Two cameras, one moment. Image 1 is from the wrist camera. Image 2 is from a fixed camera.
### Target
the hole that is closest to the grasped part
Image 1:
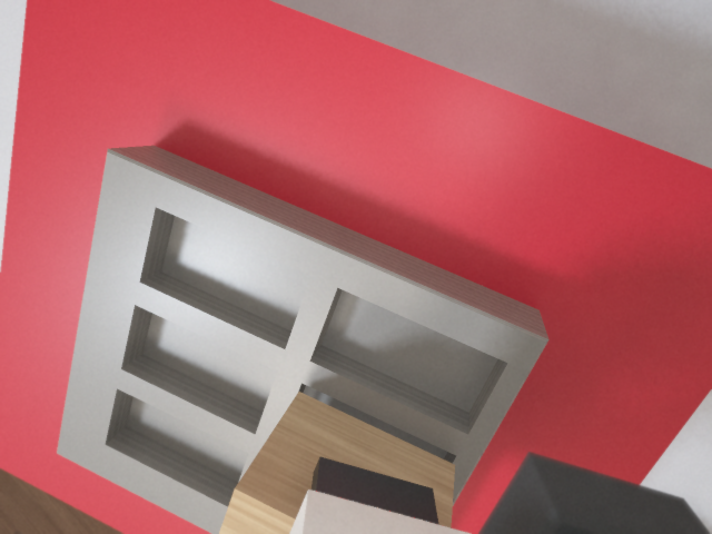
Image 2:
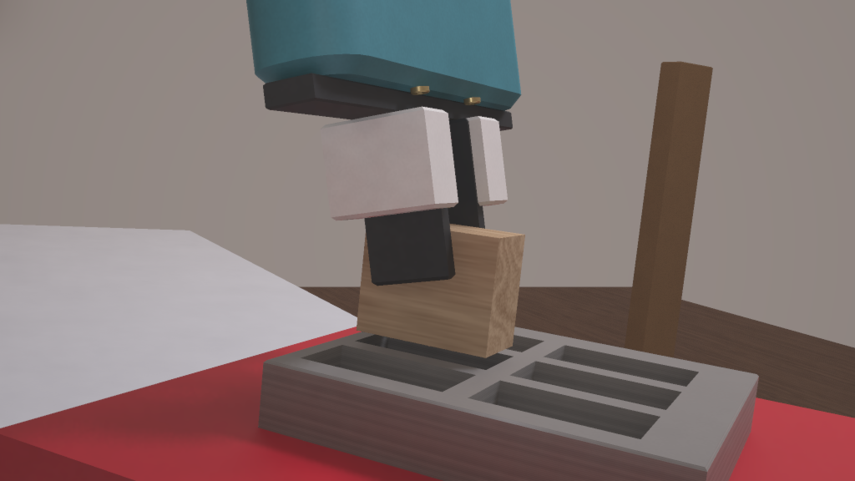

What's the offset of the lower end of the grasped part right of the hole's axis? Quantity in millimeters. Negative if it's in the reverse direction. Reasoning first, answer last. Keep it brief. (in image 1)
Leading end at x=361, y=458, hole at x=363, y=450
Gap along the axis ≈ 3.0 mm
Pushed straight in, it lands at x=364, y=450
Its miss has a component of 0.9 px right
Scale that way ≈ 4.11 px/mm
Offset = 0.9 / 4.11 = 0.2 mm
Answer: 0.2

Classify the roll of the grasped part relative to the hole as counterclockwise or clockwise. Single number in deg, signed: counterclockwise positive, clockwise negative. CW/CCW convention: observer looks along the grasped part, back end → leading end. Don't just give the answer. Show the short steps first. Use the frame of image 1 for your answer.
Across its leading end, its midline runs from x=287, y=422 to x=438, y=495
Matched to the hole, that would run from x=287, y=422 to x=438, y=495
So it's rolled about 0°
Answer: 0

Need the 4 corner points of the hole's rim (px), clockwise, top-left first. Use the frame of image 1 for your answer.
x=301, y=383, x=456, y=455, x=423, y=516, x=278, y=445

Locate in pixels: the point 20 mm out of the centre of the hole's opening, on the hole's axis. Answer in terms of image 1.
x=341, y=512

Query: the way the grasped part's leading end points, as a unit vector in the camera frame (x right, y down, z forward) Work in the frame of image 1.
[0.23, -0.28, 0.93]

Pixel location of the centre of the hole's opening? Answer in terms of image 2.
x=434, y=348

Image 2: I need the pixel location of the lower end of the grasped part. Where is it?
x=434, y=338

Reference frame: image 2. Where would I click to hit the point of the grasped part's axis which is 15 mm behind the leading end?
x=439, y=286

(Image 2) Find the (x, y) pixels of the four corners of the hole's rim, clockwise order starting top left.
x=354, y=340, x=389, y=330, x=513, y=356, x=486, y=370

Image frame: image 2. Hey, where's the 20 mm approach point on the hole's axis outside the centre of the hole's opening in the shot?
x=441, y=279

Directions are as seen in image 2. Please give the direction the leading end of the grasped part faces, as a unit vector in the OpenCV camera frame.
[-0.10, 0.99, 0.11]

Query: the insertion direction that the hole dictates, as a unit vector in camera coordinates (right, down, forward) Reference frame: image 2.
[-0.10, 0.99, 0.12]

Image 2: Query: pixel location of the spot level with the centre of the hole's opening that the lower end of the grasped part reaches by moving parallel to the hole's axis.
x=433, y=348
